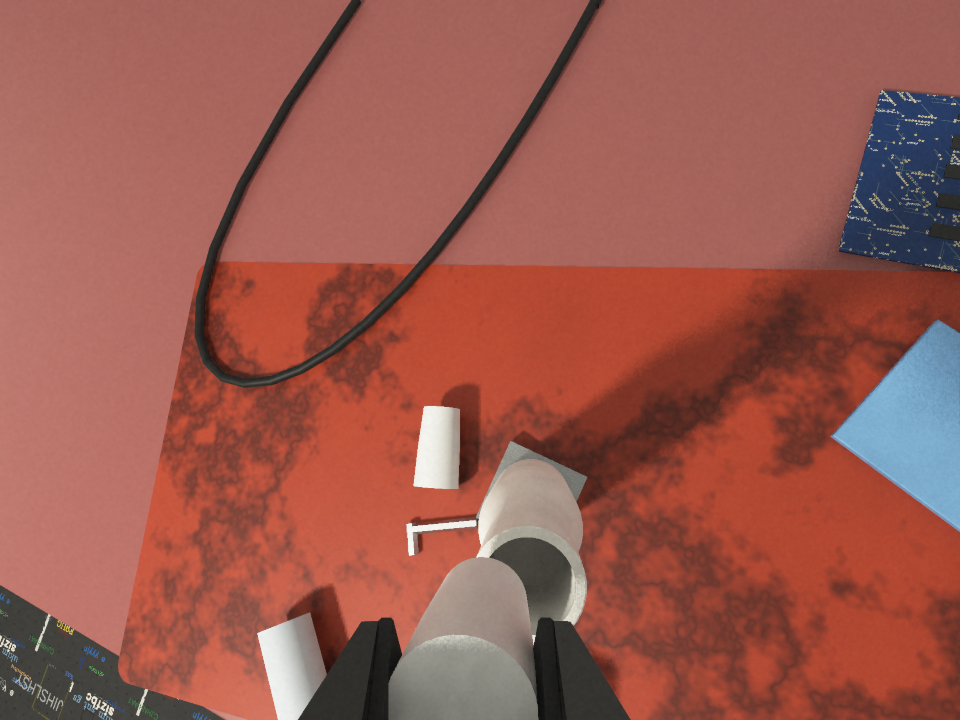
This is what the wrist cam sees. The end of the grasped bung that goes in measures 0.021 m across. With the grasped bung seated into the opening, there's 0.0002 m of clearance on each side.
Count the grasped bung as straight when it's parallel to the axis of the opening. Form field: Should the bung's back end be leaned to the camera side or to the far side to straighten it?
The back end should be leaned 5° to the camera side.
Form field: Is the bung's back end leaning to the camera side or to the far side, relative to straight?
The back end leans 5° to the far side.
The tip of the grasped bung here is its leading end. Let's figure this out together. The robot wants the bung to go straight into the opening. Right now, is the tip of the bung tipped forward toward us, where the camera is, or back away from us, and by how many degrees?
Forward toward us, 5 degrees.
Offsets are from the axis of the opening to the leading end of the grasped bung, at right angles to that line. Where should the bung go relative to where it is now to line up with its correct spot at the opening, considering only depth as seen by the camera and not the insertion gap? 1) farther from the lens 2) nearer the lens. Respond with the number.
2
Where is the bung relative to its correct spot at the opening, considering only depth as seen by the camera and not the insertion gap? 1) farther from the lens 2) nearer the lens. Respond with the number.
1
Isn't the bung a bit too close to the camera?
No
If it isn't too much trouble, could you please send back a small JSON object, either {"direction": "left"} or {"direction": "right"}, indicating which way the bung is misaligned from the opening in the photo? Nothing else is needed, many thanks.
{"direction": "left"}
